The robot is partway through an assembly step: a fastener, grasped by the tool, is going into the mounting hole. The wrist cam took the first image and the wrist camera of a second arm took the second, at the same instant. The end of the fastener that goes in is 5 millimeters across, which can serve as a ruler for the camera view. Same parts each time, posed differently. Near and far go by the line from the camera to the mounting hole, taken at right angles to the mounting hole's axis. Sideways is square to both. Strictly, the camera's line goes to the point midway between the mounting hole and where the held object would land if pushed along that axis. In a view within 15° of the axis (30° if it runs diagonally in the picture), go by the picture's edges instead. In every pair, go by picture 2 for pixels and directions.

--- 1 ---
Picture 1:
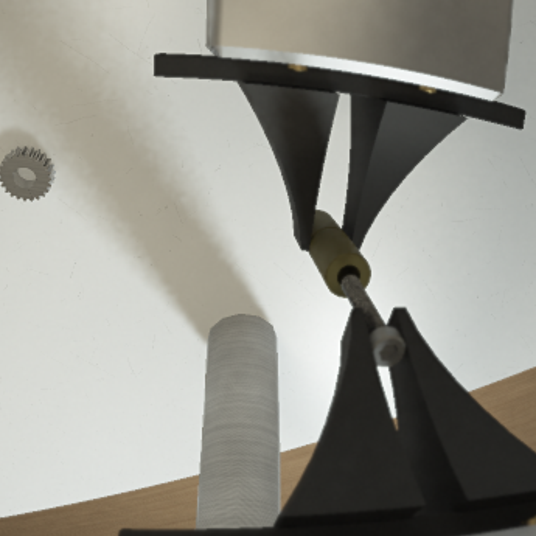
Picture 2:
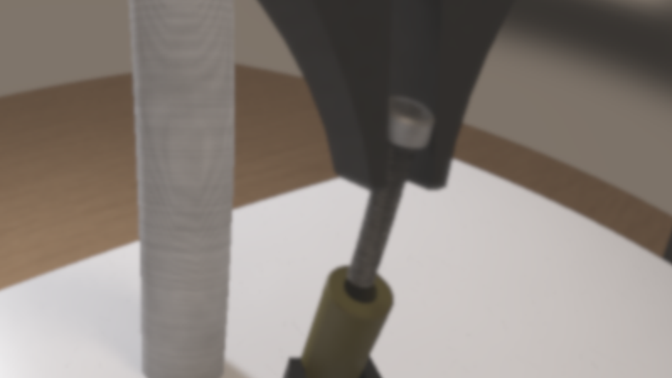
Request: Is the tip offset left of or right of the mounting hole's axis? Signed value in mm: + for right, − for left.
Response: -0.7
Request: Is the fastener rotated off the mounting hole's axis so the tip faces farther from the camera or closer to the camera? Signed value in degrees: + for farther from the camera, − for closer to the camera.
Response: -2

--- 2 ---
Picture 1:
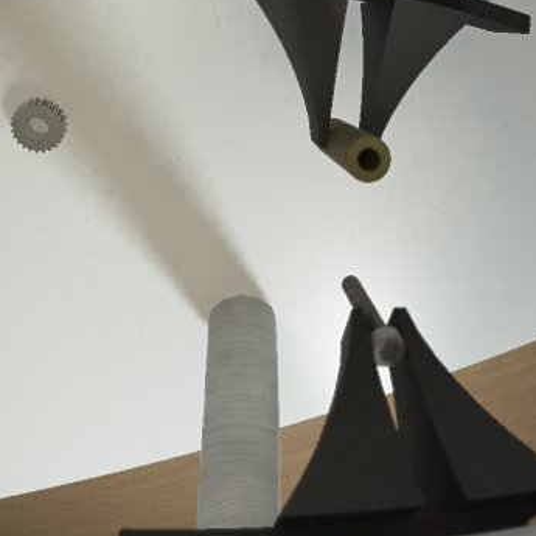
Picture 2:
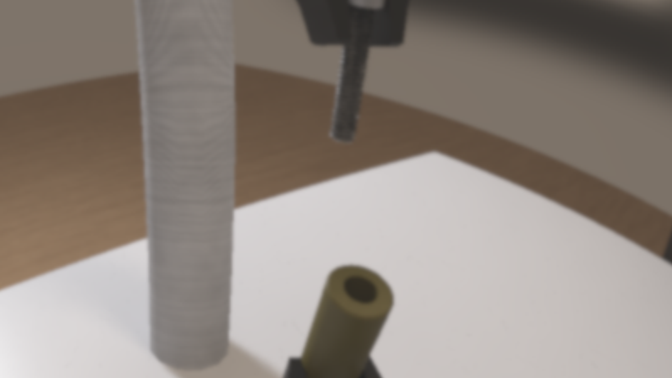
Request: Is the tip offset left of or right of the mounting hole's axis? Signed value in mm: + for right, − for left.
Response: -10.8
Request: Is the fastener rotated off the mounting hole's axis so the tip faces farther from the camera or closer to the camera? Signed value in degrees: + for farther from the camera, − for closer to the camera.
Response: -1

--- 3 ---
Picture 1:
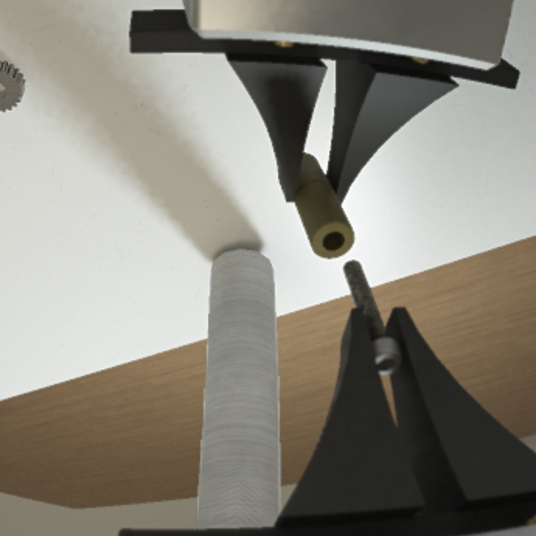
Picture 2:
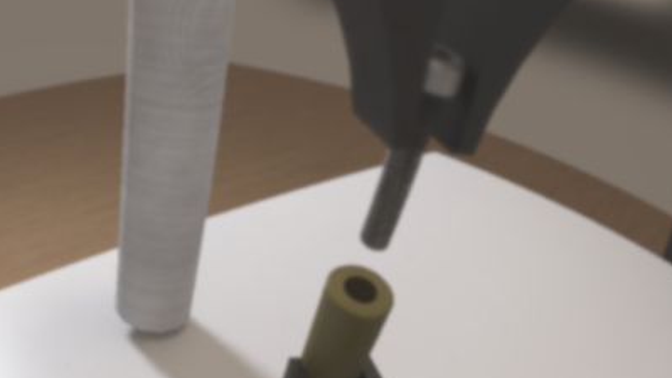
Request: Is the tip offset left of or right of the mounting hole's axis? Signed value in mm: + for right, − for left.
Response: -0.7
